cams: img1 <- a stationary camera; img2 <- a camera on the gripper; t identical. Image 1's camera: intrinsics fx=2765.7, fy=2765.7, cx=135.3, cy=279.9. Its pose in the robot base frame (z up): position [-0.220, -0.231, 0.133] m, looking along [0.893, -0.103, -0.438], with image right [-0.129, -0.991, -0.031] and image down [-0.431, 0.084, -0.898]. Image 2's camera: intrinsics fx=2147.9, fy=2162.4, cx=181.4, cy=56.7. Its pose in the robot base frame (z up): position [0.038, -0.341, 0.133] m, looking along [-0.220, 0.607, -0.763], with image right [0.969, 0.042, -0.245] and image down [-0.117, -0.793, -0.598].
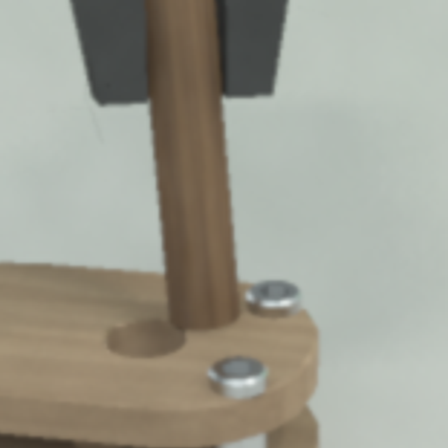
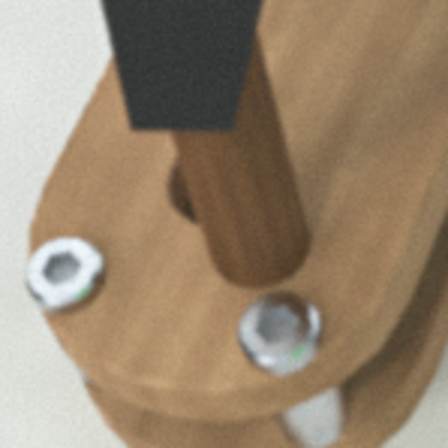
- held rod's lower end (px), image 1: (204, 315)
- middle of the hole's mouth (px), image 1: (145, 338)
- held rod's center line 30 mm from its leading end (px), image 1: (177, 13)
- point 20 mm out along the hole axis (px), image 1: (138, 141)
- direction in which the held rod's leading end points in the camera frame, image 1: [0.09, 0.91, 0.40]
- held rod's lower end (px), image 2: (260, 245)
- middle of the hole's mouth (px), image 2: (222, 177)
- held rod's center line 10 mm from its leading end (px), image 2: (233, 153)
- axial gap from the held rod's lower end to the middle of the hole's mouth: 0.4 mm
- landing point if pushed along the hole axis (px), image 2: (261, 249)
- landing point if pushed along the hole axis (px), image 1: (205, 319)
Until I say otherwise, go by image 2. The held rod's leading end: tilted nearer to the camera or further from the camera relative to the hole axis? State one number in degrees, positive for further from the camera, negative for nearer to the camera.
-2
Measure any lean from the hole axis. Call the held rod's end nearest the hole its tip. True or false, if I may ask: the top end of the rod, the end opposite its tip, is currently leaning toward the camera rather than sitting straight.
False
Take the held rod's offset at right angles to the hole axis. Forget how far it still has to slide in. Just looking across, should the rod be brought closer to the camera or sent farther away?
farther away
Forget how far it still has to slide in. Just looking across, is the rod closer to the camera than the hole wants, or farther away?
closer
